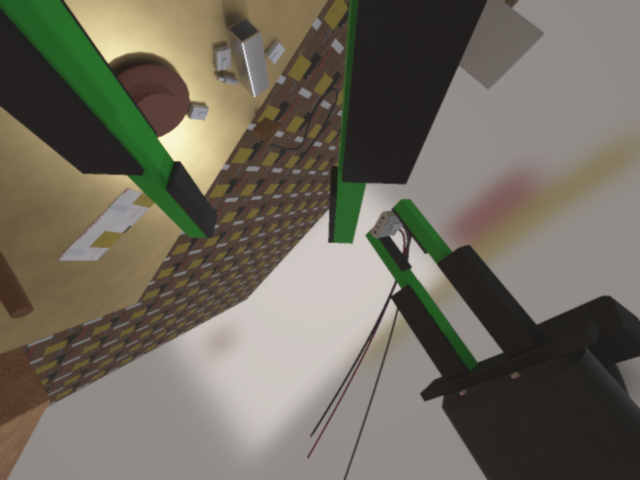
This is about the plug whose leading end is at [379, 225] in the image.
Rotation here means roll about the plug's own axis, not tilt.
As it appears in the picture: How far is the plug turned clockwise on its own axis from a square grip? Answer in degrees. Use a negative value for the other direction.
-15.0
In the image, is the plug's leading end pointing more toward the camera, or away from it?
toward
